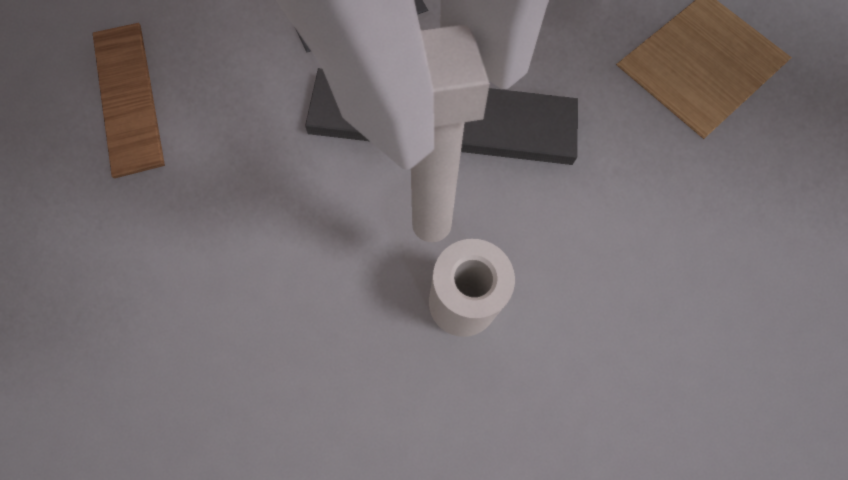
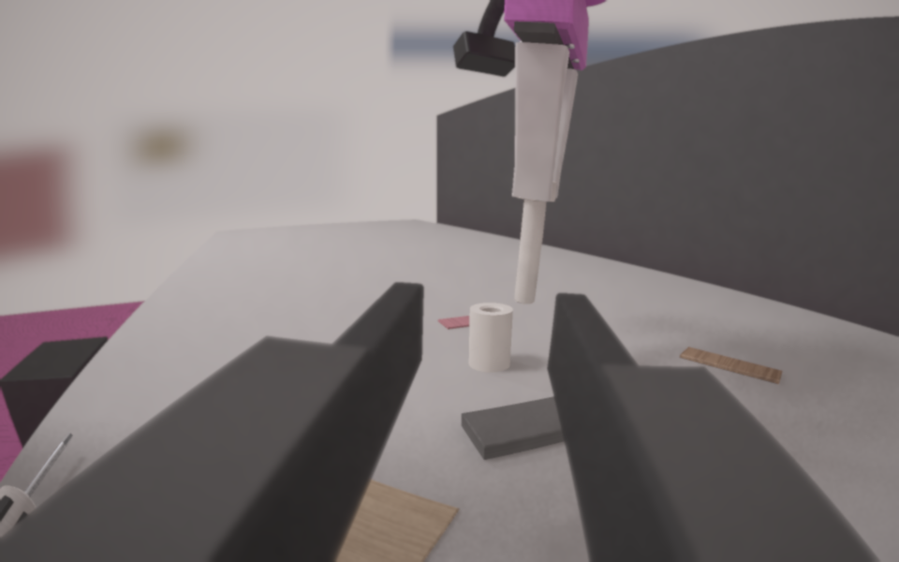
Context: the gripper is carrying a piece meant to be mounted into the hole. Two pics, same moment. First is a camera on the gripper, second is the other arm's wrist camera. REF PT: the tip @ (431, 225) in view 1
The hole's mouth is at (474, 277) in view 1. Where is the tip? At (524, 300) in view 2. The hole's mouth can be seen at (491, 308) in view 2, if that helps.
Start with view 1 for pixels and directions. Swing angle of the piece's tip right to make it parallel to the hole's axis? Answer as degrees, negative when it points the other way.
-2
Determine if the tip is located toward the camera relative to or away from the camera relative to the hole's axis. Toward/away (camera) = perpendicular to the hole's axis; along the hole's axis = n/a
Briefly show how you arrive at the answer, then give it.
View 1: tip at (431, 225), hole at (474, 277)
View 2: tip at (524, 300), hole at (491, 308)
Let g be the gap along the axis, d the offset away from view 1's camera, and s the offset to the right in view 1
s ≈ -18.6 mm
In view 1 it looks 10.2 mm out along the axis: 0.29 g + 0.94 d + 0.17 s = 10.2
In view 2 it looks 5.6 mm out along the axis: 0.96 g - 0.27 d - 0.07 s = 5.6
Solving: g = 7.8 mm, d = 11.8 mm
So: away
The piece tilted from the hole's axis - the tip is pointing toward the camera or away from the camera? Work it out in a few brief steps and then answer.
If it were straight, the piece would be seen about 21° from end-on
It's seen about 27° from end-on
Its rear end leans 27 - 21 = 6° away from the camera, so its tip points toward the camera
So: toward
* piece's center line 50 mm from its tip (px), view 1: (436, 137)
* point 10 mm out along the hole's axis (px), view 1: (477, 269)
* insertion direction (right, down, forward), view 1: [-0.04, 0.34, 0.94]
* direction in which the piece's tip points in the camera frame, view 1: [-0.02, 0.43, 0.90]
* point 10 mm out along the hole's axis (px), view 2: (491, 294)
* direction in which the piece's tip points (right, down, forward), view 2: [-0.06, 0.95, 0.30]
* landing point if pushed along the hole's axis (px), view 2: (523, 312)
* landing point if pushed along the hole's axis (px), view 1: (430, 233)
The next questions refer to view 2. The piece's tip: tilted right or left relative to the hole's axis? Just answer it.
left
